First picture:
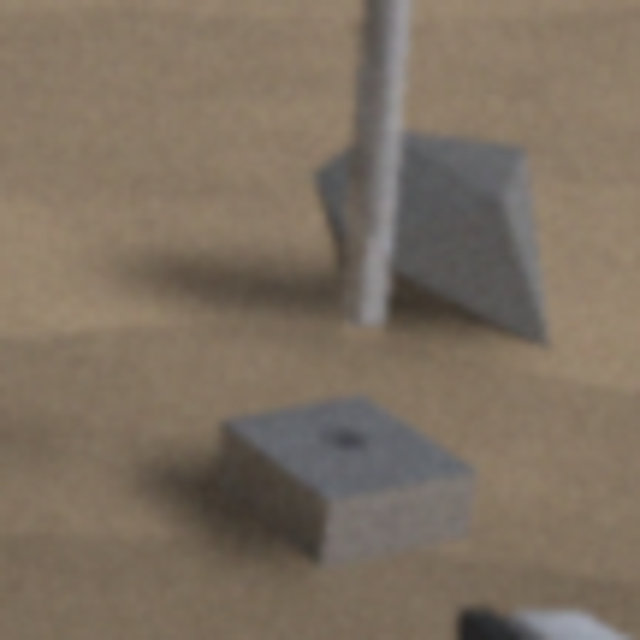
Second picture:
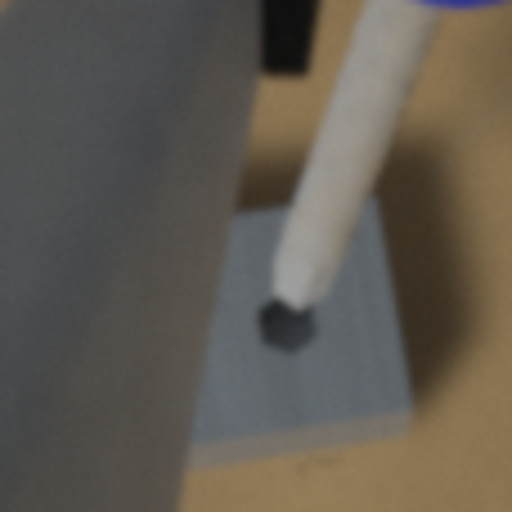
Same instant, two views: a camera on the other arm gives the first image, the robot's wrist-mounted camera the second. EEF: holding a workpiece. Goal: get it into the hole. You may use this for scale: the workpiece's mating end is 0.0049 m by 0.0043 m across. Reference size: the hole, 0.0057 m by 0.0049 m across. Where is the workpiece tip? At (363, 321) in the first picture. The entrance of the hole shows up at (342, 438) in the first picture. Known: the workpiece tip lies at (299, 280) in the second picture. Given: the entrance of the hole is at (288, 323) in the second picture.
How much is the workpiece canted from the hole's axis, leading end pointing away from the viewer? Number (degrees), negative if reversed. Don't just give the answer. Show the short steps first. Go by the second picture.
Leading end at (299, 280)
30 mm back along its center line: (354, 138)
If it were straight, that would be at (311, 146)
The difference has a component of 11.8 px away from the viewer
At about 13.43 px/mm, that's 11.8 / 13.43 = 0.9 mm
Its back end leans asin(0.9 / 30) = 2° that way, so its leading end points toward the viewer
Answer: -2
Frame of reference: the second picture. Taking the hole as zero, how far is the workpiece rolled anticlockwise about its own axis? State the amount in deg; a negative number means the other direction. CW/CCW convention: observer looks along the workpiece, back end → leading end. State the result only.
-11
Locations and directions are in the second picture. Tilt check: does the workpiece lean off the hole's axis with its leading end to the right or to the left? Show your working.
Leading end at (299, 280)
30 mm back along its center line: (354, 138)
If it were straight, that would be at (311, 146)
The difference has a component of 42.5 px to the right
At about 14.31 px/mm, that's 42.5 / 14.31 = 3.0 mm
Its back end leans asin(3.0 / 30) = 6° that way, so its leading end points to the left
Answer: left
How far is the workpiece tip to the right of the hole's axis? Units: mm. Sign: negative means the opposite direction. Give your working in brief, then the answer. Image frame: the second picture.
Leading end at (299, 280), hole at (288, 323)
Gap along the axis ≈ 13.6 mm
Pushed straight in, it lands at (295, 331)
Its miss has a component of 7.4 px to the right
Scale that way ≈ 11.94 px/mm
Offset = 7.4 / 11.94 = 0.6 mm
Answer: +0.6
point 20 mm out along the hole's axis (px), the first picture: (367, 267)
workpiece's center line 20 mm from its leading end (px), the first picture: (376, 135)
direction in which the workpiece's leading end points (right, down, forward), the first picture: [0.03, 0.90, 0.43]
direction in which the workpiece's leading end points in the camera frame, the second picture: [-0.18, 0.47, 0.87]
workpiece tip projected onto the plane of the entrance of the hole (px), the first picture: (346, 435)
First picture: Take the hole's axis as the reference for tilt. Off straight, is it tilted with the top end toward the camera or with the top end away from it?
Top away
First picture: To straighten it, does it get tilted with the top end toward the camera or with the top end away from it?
Top toward
